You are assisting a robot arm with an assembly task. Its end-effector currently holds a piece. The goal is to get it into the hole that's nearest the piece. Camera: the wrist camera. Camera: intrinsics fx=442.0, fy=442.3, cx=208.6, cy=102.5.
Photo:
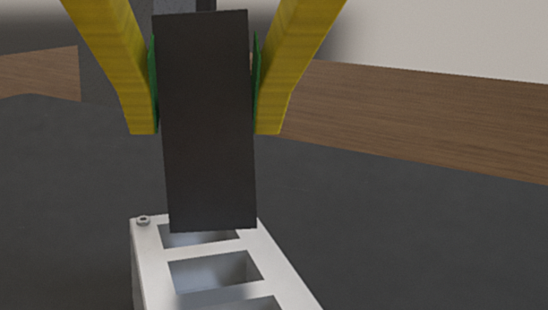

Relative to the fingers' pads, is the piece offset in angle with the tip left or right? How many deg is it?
right, 4 degrees
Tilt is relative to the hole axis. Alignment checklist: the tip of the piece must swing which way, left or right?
left
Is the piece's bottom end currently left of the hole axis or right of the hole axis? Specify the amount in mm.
left, 1 mm
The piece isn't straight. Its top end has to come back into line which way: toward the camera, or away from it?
toward
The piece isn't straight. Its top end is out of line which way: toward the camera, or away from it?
away
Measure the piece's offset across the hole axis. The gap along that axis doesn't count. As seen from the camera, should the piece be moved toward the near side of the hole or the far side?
near
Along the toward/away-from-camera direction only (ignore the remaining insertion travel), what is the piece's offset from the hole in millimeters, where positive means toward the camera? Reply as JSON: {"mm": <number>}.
{"mm": -8}
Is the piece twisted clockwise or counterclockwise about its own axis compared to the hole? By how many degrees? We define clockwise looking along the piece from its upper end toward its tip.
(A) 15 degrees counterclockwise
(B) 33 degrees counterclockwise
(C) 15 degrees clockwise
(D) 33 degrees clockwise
C
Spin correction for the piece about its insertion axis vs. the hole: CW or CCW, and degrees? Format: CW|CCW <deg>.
CCW 15
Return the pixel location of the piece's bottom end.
(213, 219)
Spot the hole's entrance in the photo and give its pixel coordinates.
(214, 270)
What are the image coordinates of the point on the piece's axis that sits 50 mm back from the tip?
(204, 85)
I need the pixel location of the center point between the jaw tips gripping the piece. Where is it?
(204, 119)
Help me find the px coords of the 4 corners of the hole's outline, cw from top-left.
(166, 261), (247, 249), (265, 280), (176, 294)
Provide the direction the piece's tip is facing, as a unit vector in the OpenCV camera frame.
[0.06, 0.98, 0.19]
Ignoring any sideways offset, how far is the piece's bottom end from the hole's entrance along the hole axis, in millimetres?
16 mm
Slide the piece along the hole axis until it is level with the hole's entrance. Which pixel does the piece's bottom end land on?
(213, 257)
